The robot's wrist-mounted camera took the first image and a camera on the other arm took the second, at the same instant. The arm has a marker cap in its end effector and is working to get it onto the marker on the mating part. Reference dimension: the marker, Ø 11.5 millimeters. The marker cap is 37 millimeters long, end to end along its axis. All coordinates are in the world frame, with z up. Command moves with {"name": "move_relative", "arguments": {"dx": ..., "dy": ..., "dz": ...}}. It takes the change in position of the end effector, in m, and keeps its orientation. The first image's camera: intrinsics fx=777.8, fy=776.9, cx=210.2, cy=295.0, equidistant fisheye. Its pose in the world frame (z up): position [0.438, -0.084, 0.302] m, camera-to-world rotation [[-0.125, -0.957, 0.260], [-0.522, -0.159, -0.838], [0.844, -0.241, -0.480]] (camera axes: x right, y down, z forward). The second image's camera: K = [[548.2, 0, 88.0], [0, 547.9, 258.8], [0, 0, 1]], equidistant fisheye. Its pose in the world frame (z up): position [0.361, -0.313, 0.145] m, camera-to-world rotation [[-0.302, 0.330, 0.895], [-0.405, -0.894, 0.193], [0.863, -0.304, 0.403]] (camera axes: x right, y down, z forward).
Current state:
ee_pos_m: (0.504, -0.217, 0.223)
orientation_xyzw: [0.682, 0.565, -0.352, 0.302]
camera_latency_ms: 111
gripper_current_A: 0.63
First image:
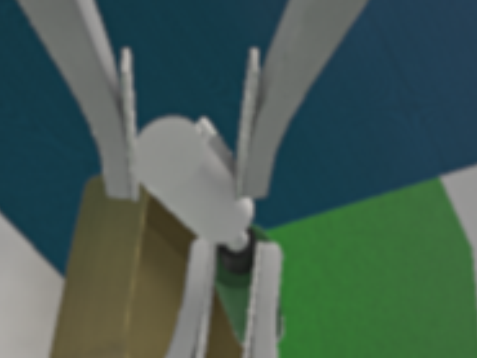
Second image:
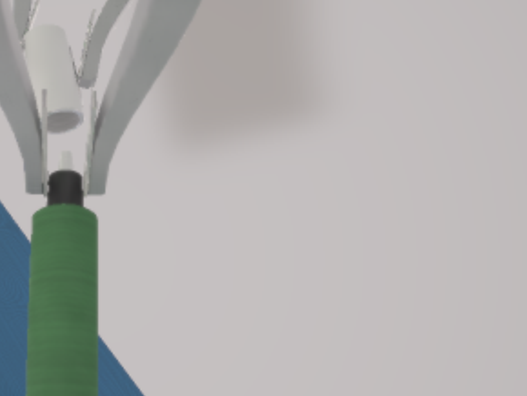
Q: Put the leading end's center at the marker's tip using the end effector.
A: {"name": "move_relative", "arguments": {"dx": 0.000, "dy": -0.011, "dz": -0.003}}
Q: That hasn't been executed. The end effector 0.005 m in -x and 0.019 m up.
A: {"name": "move_relative", "arguments": {"dx": -0.005, "dy": 0.000, "dz": 0.019}}
